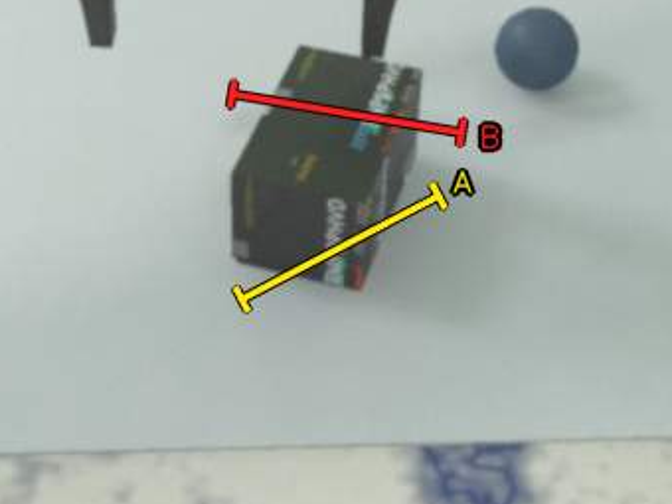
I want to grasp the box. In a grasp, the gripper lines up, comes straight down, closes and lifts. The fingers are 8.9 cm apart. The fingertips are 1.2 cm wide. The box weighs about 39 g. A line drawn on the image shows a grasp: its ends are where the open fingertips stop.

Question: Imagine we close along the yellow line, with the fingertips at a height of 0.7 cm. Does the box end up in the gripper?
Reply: No
